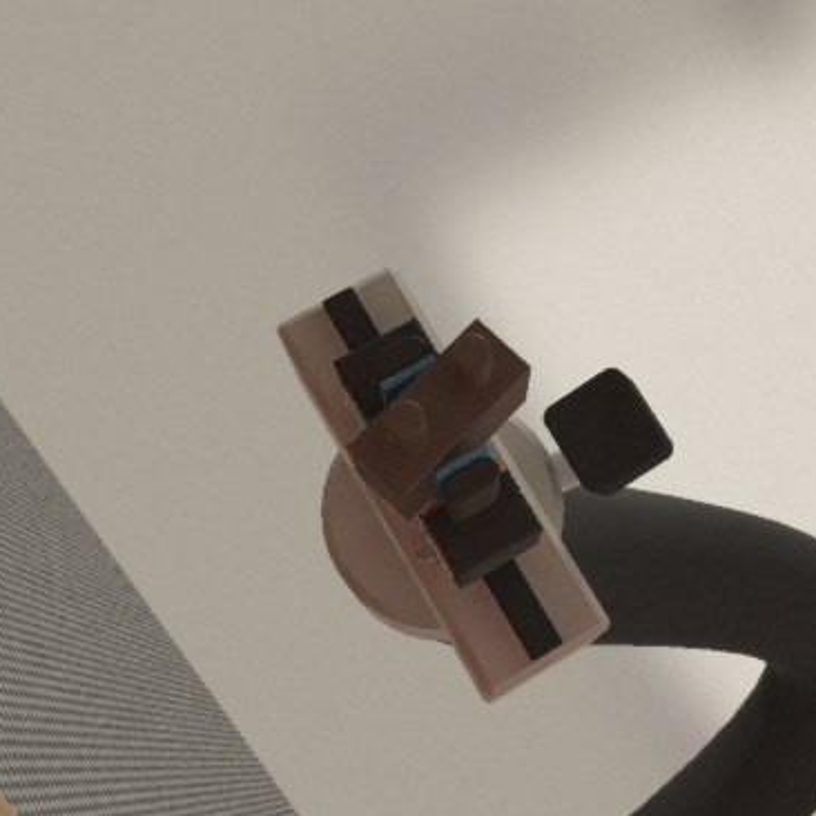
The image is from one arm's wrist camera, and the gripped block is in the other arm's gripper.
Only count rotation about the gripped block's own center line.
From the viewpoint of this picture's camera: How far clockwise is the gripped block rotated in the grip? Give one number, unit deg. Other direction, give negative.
-16.4
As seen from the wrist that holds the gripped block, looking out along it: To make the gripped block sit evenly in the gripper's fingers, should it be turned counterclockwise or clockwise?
counterclockwise
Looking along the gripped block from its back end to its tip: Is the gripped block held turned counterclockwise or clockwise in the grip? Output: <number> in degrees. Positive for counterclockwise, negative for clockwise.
-16.4
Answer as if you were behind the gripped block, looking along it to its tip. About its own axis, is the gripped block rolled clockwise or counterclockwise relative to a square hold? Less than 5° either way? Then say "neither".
clockwise
